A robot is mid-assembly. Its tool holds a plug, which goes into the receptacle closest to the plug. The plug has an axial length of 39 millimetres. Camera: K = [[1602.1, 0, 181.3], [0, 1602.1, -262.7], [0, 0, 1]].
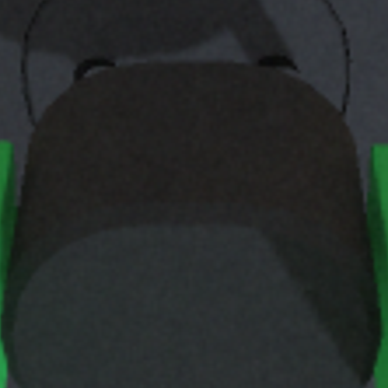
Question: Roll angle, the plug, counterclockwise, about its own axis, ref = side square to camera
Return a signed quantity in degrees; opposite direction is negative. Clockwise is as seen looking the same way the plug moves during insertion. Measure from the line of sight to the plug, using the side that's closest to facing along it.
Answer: 0
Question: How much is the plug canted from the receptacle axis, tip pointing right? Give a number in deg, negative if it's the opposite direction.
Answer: 0
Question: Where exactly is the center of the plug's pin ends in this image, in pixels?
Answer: [192, 81]
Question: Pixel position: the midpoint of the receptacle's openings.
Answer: [185, 76]
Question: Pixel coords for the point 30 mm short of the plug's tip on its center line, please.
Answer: [191, 271]
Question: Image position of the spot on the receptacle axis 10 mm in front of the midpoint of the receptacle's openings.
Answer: [185, 131]
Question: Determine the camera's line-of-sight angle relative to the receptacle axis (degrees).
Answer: 33°
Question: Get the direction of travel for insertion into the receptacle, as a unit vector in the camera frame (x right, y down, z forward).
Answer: [0.01, -0.36, 0.93]
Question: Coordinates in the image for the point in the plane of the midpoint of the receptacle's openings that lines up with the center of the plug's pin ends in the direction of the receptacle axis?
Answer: [192, 73]
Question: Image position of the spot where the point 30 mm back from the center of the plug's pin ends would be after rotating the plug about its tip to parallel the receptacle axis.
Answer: [191, 271]
